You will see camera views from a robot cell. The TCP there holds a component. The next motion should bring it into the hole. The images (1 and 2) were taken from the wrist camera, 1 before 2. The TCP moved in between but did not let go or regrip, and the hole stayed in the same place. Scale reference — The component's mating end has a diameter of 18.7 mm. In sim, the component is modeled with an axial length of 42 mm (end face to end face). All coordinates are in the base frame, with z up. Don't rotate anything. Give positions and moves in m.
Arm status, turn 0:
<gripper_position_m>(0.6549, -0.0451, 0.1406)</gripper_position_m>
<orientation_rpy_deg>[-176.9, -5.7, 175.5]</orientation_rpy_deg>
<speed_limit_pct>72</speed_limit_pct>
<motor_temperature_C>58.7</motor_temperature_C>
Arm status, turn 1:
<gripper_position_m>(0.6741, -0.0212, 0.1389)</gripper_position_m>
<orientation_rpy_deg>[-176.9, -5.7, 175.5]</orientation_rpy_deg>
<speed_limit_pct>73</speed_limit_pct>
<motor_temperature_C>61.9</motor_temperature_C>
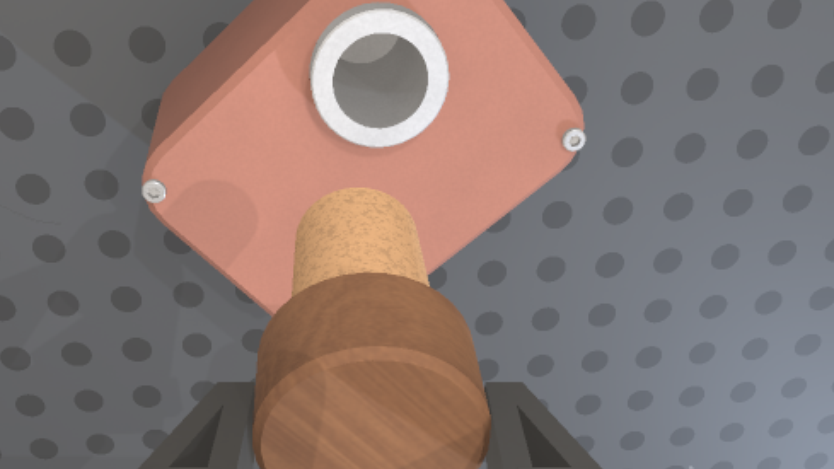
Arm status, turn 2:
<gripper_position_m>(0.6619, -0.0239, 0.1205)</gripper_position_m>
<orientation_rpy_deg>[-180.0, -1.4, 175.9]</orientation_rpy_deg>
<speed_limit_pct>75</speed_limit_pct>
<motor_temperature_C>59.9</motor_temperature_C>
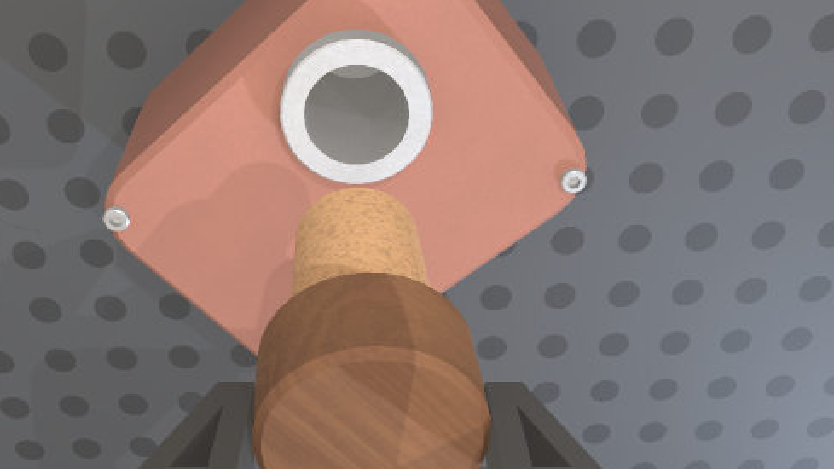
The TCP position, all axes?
(0.6619, -0.0239, 0.1205)

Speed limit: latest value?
75%

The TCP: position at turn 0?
(0.6549, -0.0451, 0.1406)

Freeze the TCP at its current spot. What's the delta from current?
(0.0000, 0.0000, 0.0000)
